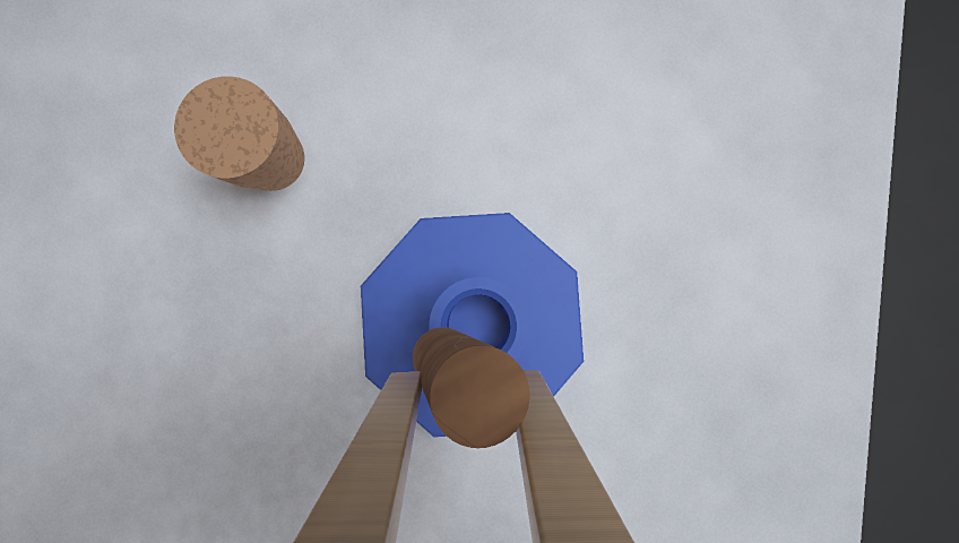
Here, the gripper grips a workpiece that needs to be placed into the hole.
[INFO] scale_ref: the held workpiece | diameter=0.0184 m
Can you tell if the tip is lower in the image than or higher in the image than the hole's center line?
Lower
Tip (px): (442, 357)
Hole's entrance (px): (478, 326)
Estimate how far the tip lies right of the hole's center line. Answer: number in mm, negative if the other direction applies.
-11.2
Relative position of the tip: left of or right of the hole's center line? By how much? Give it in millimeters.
11.2 mm left
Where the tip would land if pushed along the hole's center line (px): (443, 355)
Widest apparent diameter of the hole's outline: 65 px
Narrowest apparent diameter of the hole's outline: 64 px
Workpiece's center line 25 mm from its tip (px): (452, 367)
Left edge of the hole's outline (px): (446, 326)
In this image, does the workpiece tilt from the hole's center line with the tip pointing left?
Yes
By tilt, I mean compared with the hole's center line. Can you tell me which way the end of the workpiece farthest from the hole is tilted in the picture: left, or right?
Right
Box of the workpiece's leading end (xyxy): [412, 327, 471, 387]
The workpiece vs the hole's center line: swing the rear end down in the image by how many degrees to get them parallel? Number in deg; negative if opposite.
0
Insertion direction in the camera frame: [-0.02, 0.05, 1.00]
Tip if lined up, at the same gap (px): (478, 327)
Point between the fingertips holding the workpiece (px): (465, 378)
